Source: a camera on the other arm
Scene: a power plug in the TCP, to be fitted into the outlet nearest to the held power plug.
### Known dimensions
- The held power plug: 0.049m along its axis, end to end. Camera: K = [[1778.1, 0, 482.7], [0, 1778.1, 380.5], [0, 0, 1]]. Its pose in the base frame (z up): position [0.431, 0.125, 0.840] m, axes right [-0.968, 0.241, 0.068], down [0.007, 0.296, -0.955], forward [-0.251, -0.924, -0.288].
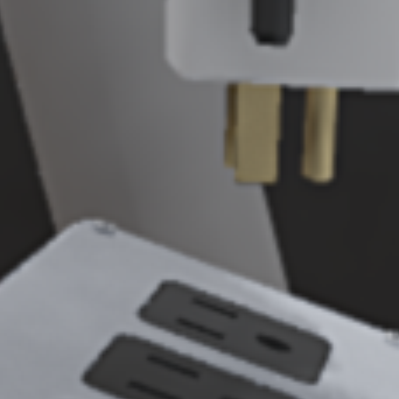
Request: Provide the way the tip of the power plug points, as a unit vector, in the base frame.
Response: [0.01, 0.00, -1.00]
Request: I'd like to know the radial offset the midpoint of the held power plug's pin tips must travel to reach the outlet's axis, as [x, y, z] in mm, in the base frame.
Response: [0.4, 11.1, -0.8]
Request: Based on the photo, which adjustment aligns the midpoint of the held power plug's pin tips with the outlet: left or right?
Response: Right
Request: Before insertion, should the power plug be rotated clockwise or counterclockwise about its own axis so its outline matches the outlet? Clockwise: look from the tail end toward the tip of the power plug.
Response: Clockwise
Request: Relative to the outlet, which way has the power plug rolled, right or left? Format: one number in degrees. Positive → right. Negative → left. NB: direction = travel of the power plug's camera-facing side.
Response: 17
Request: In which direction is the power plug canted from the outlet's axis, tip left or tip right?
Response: Right
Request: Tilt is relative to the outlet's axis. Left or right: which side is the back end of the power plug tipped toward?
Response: Left
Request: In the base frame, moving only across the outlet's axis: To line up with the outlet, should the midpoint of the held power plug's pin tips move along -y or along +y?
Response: +y
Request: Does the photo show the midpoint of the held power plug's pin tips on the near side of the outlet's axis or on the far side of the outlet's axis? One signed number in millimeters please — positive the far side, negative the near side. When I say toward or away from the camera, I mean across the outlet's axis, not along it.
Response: 10.9
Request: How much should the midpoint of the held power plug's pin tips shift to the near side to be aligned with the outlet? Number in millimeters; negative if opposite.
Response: 10.9
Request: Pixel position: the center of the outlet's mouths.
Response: (238, 330)
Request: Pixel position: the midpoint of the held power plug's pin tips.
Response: (280, 176)
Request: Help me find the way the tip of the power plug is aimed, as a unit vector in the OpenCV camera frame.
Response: [-0.08, 0.96, 0.28]
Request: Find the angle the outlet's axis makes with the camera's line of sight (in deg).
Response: 73°
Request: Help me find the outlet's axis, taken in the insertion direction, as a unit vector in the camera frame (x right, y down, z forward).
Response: [-0.37, 0.89, 0.28]
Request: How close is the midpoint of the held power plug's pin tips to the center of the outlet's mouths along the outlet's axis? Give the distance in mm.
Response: 23.1 mm
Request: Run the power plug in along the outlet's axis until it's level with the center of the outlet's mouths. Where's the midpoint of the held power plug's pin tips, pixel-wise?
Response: (233, 306)
